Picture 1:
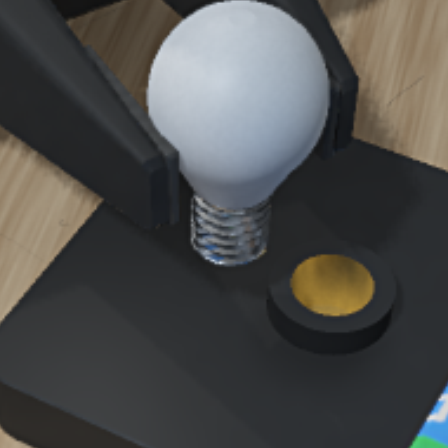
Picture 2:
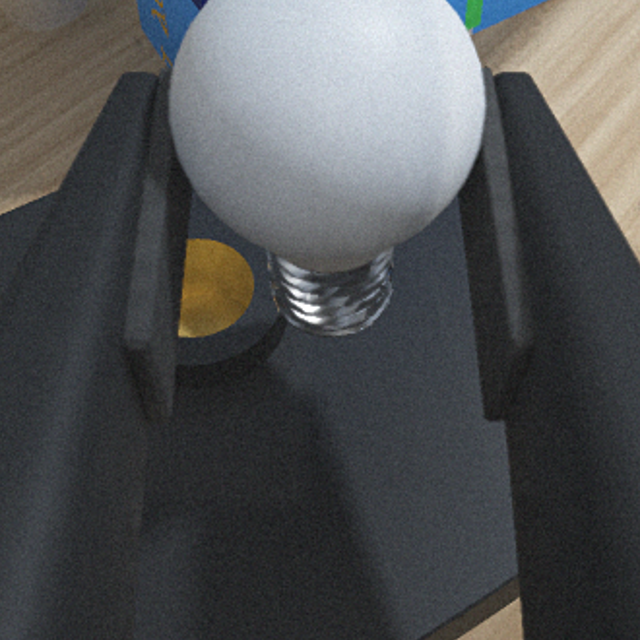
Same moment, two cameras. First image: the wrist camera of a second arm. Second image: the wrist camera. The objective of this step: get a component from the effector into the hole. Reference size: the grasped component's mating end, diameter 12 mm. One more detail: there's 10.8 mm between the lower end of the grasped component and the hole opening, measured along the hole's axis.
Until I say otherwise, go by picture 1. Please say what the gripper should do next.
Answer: Shift the component 16.6 mm to the right and 3.1 mm further from the camera. Then guide it straight in.
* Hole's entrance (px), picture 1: (332, 284)
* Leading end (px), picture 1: (230, 240)
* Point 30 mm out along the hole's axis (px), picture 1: (355, 135)
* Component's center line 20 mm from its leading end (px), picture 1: (235, 136)
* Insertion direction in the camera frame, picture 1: [0.00, 0.56, 0.83]
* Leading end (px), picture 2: (331, 288)
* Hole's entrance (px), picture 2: (194, 286)
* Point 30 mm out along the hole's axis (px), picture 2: (157, 103)
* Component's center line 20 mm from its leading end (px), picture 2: (328, 158)
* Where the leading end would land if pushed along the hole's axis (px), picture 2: (332, 342)
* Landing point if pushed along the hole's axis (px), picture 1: (227, 289)
